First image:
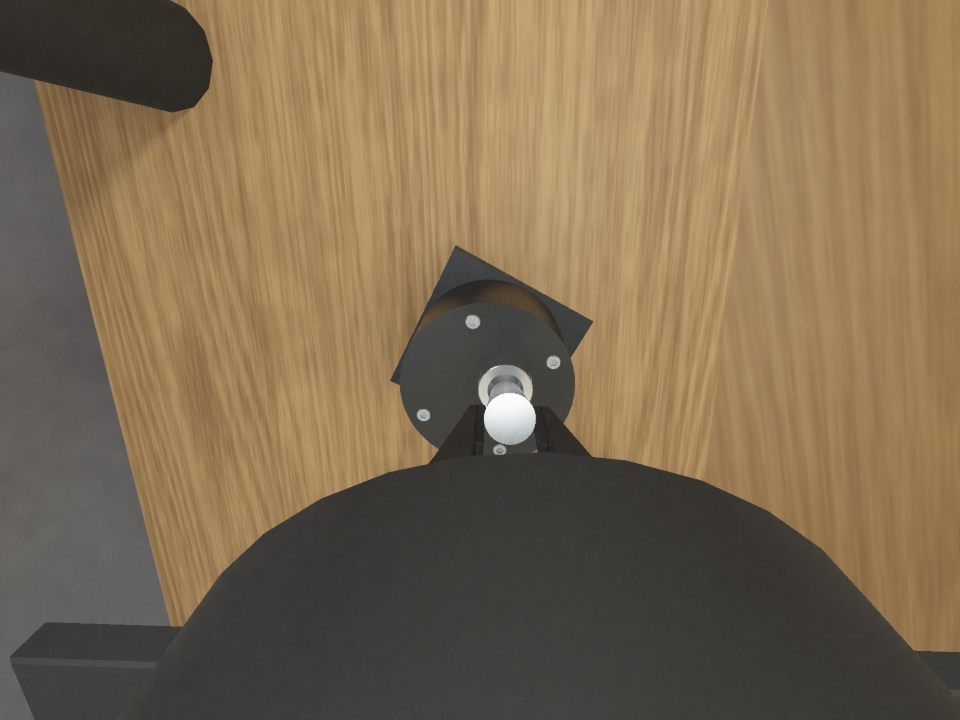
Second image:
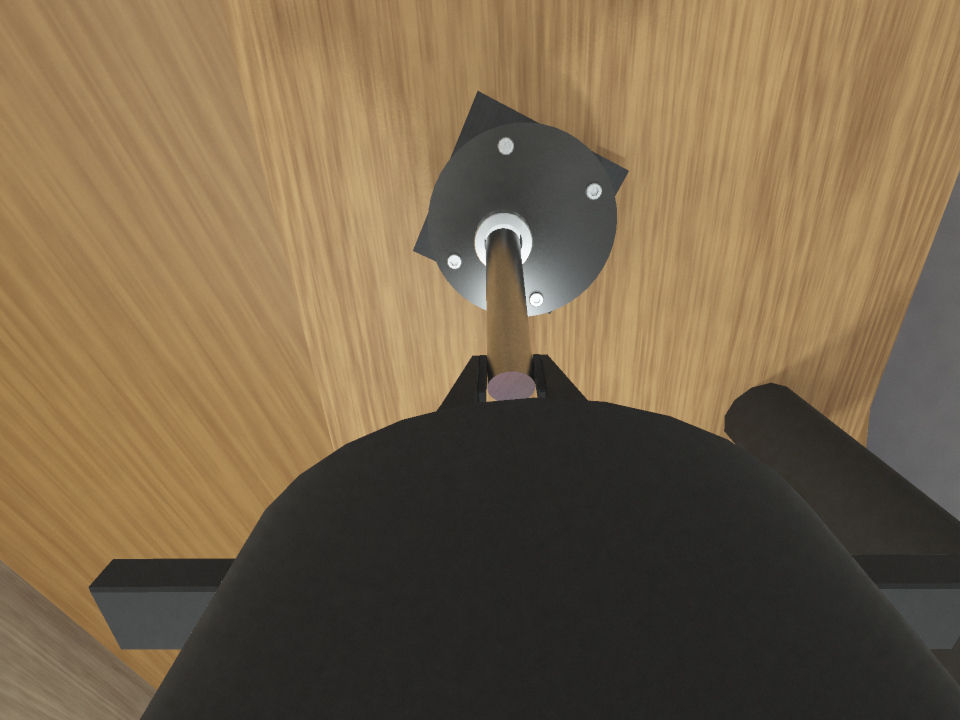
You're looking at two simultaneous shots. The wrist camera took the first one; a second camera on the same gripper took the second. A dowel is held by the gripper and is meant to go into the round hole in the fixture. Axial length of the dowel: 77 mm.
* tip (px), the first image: [506, 396]
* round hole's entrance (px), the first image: [505, 390]
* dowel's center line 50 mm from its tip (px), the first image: [508, 408]
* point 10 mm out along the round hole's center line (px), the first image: [505, 400]
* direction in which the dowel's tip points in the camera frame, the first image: [0.03, 0.00, 1.00]
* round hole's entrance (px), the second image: [503, 243]
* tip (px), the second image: [502, 243]
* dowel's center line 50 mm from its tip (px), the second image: [507, 326]
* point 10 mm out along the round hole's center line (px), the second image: [503, 248]
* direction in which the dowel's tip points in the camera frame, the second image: [-0.01, -0.71, 0.71]
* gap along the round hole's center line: 5 mm
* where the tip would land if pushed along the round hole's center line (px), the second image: [502, 241]
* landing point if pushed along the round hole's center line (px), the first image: [506, 392]

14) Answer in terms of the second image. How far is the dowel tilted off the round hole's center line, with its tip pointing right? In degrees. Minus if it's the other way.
-1

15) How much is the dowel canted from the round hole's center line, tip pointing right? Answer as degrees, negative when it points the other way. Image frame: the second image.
-1

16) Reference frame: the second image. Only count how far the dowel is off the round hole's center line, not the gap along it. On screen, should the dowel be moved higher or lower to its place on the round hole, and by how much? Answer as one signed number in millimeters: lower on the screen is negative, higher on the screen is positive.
-1 mm

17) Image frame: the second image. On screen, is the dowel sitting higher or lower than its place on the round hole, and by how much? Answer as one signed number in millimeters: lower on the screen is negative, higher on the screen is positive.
+1 mm

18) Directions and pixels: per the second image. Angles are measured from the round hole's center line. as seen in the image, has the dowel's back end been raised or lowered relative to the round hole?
it's been lowered.

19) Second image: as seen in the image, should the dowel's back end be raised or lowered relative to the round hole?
it should be raised.
